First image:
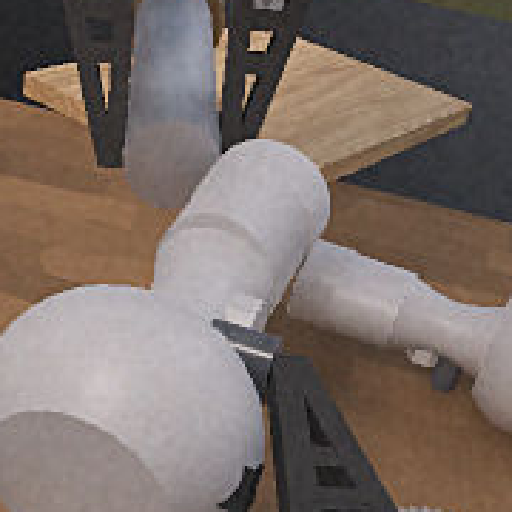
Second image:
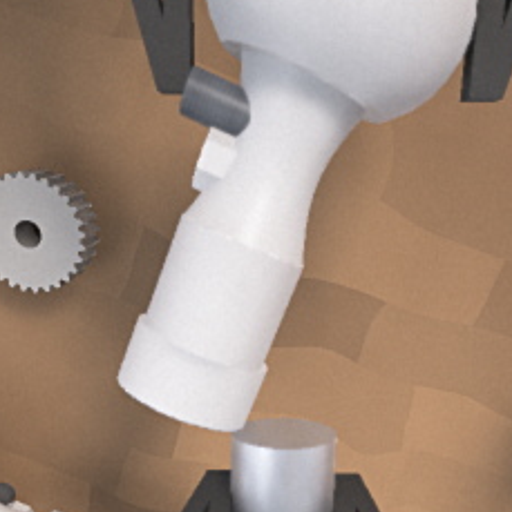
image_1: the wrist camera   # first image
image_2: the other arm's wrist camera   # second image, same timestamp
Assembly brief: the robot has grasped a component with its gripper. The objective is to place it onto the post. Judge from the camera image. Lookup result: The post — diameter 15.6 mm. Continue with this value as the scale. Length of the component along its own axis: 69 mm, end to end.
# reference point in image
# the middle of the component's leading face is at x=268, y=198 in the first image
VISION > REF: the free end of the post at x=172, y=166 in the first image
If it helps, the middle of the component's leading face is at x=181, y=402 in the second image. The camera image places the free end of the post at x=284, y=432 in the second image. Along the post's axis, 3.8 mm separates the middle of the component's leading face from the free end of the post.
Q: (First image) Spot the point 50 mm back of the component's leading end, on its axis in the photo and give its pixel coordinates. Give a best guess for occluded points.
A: x=143, y=390
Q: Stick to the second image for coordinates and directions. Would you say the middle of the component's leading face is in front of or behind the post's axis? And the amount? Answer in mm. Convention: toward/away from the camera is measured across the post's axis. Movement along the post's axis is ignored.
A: behind, 3 mm
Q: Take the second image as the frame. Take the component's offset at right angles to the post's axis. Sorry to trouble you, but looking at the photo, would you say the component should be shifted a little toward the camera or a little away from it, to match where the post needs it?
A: toward
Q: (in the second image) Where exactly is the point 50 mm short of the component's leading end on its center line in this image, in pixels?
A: x=315, y=55
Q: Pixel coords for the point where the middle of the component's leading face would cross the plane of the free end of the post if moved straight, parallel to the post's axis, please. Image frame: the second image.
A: x=182, y=426
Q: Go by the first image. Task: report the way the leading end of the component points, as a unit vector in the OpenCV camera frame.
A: [0.40, -0.62, 0.68]
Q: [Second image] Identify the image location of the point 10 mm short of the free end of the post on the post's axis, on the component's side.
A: x=285, y=366
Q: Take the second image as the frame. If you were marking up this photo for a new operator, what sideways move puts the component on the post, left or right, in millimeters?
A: Right, 15 mm
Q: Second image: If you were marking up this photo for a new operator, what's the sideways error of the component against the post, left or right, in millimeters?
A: Left, 15 mm
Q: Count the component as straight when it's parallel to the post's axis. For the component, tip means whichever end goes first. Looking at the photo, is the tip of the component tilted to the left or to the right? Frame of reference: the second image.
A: To the left.
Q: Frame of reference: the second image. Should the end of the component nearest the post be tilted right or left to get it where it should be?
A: right
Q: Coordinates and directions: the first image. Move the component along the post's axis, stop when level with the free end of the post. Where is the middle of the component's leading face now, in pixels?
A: x=267, y=186
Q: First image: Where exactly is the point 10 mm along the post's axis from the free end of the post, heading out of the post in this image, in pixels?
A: x=172, y=197
